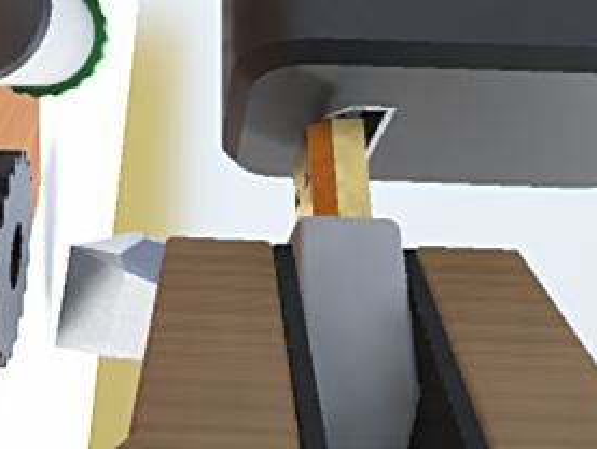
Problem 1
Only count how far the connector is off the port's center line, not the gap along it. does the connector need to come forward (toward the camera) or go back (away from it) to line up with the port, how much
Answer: back, 2.7 mm
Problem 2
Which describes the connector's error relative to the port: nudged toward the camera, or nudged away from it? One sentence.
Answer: It's nudged toward the camera.
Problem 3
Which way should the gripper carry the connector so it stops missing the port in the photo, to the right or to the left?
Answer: It should carry it to the right.
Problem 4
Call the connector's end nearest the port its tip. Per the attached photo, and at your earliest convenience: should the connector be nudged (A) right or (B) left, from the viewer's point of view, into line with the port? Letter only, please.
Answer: A
